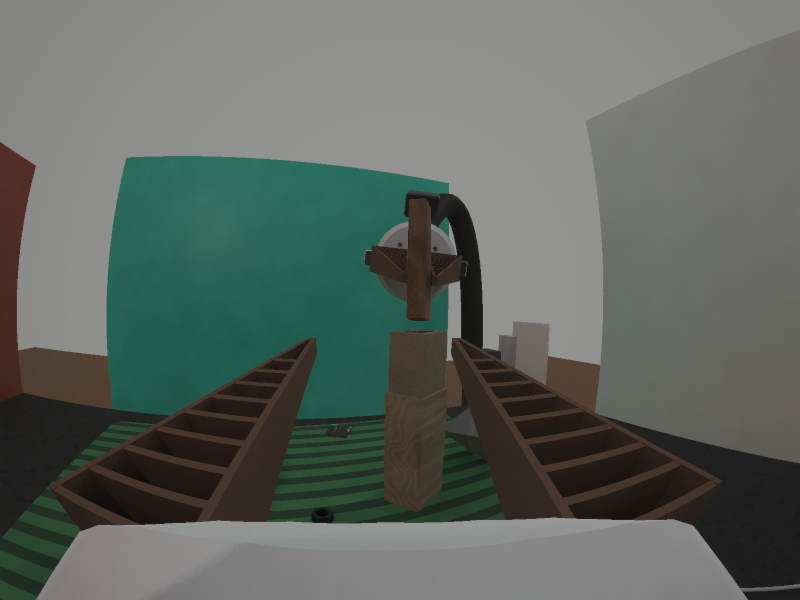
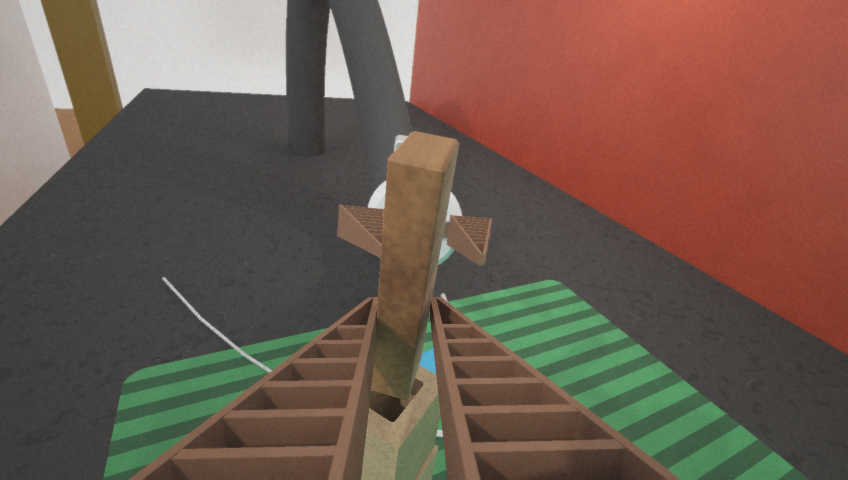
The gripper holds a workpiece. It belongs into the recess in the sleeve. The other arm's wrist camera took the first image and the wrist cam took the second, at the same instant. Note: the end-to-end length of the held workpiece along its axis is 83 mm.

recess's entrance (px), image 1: (419, 331)
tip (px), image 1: (418, 320)
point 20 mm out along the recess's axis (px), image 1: (420, 301)
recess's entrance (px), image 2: (393, 392)
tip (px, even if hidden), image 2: (397, 373)
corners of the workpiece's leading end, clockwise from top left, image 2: (390, 350), (419, 358), (405, 399), (374, 390)
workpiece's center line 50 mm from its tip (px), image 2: (412, 259)
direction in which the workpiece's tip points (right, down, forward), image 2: [-0.12, 0.82, 0.56]
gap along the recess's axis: 8 mm
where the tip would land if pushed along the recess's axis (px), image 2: (395, 388)
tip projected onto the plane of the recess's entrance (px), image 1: (418, 331)
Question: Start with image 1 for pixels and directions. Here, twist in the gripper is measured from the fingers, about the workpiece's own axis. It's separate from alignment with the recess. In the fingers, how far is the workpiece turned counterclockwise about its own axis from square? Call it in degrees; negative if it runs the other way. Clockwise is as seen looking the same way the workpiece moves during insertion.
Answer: -16.2
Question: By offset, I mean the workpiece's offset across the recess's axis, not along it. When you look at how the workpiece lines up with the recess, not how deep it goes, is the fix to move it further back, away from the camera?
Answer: Yes
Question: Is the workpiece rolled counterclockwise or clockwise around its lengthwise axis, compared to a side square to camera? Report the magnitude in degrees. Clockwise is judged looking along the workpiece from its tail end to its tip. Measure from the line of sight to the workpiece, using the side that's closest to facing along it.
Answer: clockwise, 12.0°
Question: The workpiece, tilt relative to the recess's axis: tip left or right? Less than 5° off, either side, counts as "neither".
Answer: neither
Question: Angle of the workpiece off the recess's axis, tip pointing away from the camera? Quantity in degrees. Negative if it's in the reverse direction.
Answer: -5.9
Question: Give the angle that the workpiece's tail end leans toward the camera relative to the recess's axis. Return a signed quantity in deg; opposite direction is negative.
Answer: -5.9
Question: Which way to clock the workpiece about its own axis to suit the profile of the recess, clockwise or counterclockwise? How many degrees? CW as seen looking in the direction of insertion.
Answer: clockwise, 17.5°
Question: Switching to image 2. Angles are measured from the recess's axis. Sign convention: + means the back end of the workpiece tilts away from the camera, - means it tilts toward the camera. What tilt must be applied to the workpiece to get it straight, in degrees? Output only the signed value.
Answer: +5.9
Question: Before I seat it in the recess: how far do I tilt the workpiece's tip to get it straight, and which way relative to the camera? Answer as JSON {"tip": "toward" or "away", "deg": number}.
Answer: {"tip": "toward", "deg": 5.9}
